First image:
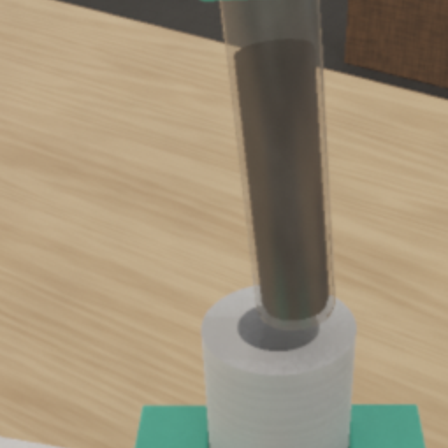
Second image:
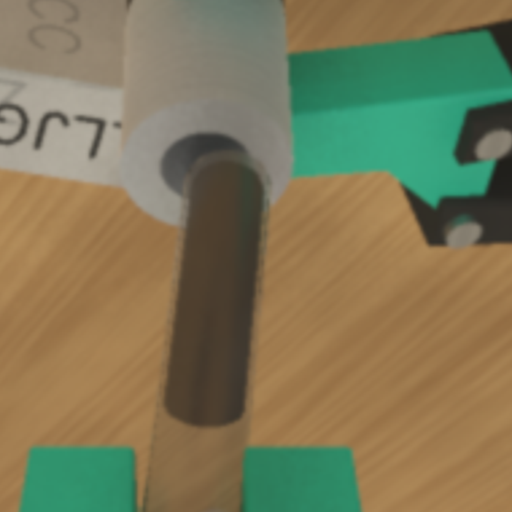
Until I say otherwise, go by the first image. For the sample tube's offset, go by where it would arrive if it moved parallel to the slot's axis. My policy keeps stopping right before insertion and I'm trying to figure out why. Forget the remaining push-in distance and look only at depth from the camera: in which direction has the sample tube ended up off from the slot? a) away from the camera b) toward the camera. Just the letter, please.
b
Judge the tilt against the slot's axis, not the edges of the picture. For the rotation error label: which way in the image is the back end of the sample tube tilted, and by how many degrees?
Left, 5°
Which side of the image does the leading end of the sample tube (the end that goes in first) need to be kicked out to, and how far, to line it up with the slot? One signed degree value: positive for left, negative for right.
5°
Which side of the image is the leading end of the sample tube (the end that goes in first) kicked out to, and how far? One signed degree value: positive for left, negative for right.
-5°
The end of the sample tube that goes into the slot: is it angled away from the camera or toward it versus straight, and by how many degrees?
Toward the camera, 5°
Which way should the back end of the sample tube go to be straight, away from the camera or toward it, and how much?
Toward the camera, 5 degrees.
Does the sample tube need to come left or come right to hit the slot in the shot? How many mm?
Left, 2.0 mm
